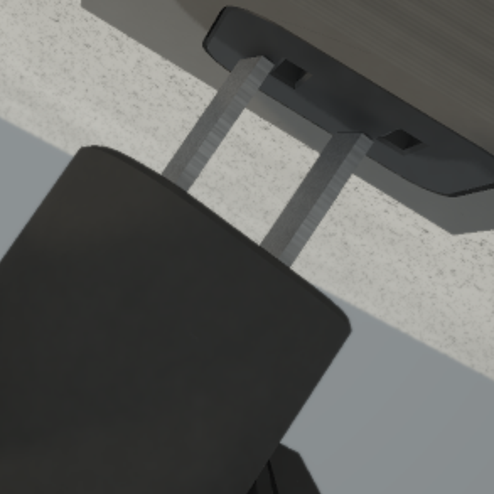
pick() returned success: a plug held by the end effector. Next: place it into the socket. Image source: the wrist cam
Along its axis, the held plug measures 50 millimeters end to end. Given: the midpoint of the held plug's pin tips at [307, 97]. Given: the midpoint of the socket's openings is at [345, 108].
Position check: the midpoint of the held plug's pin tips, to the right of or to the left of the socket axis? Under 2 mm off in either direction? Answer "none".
Left
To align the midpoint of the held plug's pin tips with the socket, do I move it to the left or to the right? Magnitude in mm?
4 mm right
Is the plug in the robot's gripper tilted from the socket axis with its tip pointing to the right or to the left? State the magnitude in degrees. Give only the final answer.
2.7 degrees right
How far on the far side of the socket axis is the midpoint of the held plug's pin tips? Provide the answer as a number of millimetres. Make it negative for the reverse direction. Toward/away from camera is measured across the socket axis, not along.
2
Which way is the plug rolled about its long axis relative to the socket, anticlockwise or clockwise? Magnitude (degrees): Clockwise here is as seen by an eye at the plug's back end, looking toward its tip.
13.6 degrees clockwise
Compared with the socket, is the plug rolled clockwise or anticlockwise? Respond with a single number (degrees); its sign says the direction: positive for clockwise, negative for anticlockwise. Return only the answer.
13.6
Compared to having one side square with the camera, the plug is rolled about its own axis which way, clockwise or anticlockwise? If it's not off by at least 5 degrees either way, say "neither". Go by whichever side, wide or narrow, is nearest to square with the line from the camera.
Clockwise
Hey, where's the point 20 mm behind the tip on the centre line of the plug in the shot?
[195, 262]
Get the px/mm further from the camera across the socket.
2.7
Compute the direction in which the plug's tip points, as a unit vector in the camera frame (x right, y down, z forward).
[0.57, -0.81, 0.13]
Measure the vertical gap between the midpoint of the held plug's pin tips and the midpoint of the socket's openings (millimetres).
0
